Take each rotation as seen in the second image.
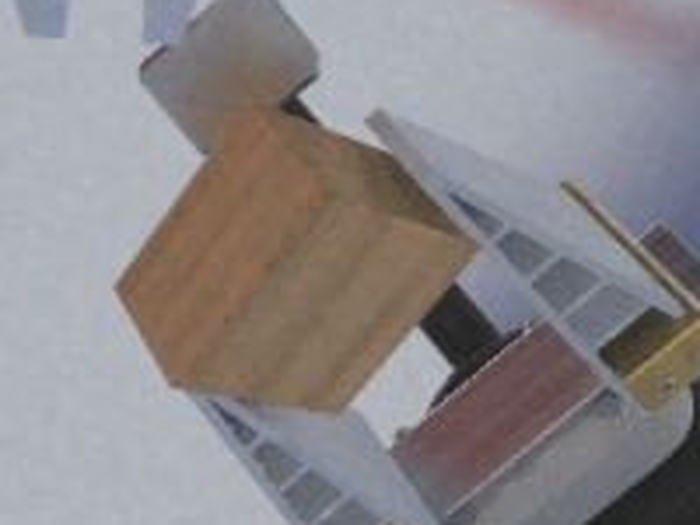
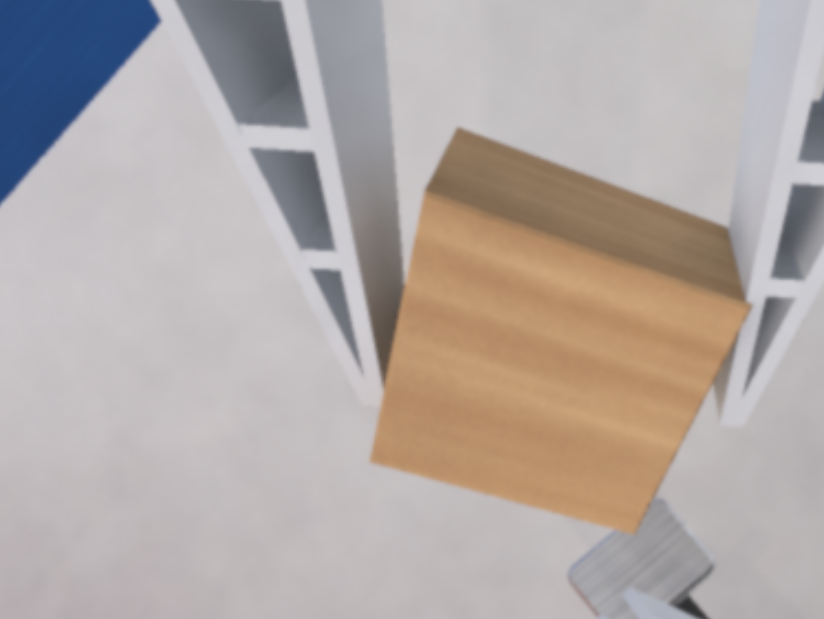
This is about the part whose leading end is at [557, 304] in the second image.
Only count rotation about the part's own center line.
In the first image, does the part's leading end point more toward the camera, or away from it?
toward
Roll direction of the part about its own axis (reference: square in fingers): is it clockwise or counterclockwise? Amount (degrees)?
clockwise, 16 deg
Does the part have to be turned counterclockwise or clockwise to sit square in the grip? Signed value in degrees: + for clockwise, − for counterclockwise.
-16
